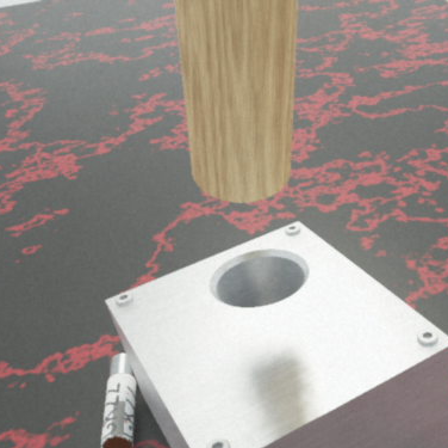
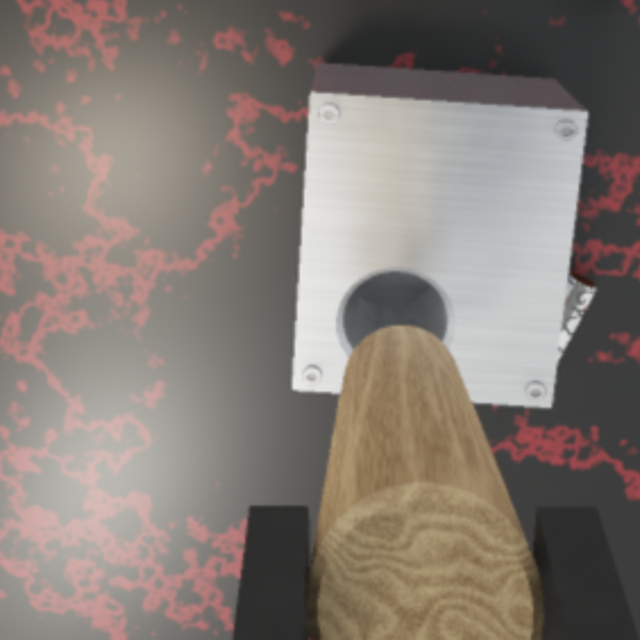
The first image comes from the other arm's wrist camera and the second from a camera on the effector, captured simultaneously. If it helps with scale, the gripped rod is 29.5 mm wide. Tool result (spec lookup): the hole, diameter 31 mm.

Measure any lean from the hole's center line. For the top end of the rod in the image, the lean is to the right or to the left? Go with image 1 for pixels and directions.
right
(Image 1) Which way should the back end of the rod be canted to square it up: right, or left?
It should be canted left.
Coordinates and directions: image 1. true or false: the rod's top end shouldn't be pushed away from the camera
false
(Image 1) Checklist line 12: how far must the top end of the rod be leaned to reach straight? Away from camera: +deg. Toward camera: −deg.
14.6°
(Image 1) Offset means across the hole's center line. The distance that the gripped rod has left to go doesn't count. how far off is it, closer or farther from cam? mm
closer, 2.7 mm
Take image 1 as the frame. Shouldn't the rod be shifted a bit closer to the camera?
No
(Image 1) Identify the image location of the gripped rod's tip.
(241, 174)
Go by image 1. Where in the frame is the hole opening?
(259, 276)
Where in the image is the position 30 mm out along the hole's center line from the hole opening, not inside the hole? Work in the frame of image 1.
(243, 199)
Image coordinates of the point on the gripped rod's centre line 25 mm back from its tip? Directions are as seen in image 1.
(239, 101)
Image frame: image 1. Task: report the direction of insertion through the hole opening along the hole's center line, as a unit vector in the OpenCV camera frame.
[0.12, 0.80, 0.58]
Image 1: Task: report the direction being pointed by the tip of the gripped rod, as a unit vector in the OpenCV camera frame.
[-0.07, 0.66, 0.75]
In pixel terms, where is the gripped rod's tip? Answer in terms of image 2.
(401, 384)
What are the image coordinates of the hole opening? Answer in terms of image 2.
(395, 324)
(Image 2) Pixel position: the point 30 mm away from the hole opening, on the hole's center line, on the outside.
(399, 375)
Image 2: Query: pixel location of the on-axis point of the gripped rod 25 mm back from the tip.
(404, 409)
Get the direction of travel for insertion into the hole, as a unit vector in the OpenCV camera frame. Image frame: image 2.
[0.02, -0.21, 0.98]
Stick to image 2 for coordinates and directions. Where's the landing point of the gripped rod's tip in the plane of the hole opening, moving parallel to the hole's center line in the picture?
(395, 314)
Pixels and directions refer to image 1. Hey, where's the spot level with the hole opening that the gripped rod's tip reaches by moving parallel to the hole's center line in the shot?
(263, 280)
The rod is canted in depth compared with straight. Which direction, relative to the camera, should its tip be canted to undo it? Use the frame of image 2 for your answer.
Toward the camera
